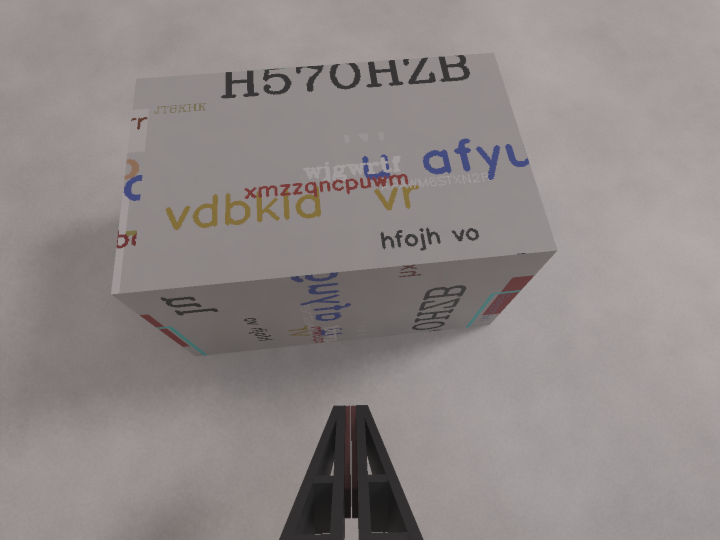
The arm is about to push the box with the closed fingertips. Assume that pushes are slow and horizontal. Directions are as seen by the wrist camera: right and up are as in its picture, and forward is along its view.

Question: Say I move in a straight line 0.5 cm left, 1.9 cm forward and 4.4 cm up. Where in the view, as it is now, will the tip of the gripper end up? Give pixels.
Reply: (334, 242)

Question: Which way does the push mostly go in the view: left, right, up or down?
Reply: up

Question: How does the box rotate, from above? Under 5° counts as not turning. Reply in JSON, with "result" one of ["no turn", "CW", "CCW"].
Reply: {"result": "no turn"}

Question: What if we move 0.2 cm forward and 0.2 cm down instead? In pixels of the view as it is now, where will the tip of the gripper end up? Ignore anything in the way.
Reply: (351, 422)

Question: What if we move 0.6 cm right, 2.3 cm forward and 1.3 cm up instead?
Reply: (373, 346)

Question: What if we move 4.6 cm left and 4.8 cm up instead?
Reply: (158, 220)

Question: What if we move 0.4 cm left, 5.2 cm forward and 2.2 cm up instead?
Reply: (343, 308)

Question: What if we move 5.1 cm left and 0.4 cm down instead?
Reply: (137, 433)

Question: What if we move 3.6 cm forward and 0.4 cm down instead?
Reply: (353, 394)

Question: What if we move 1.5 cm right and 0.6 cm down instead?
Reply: (412, 442)

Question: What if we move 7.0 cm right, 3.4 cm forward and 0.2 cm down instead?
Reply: (575, 389)
